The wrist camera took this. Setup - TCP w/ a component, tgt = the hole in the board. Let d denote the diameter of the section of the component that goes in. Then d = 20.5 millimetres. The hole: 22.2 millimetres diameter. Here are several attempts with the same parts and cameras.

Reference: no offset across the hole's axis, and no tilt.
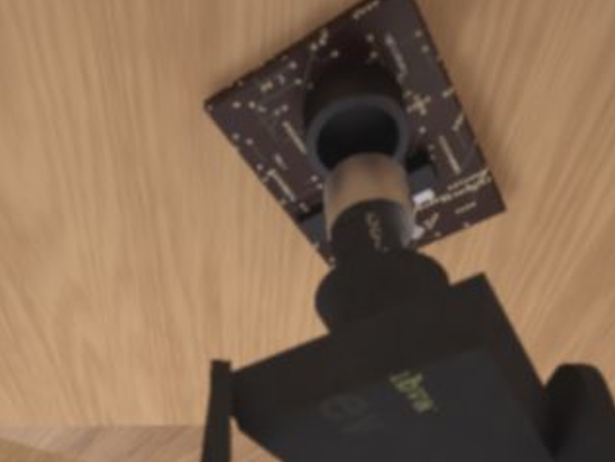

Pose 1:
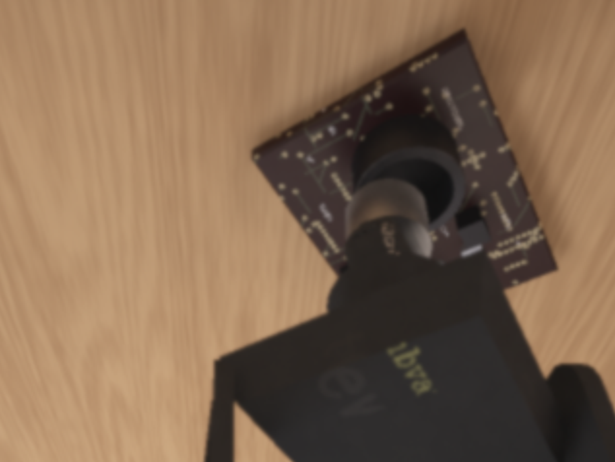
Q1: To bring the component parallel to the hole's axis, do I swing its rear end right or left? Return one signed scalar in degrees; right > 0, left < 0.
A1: 1
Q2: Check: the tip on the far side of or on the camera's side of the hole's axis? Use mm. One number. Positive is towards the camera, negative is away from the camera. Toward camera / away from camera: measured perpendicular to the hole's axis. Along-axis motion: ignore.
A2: -2.4
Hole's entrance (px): [409, 196]
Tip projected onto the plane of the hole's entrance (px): [384, 210]
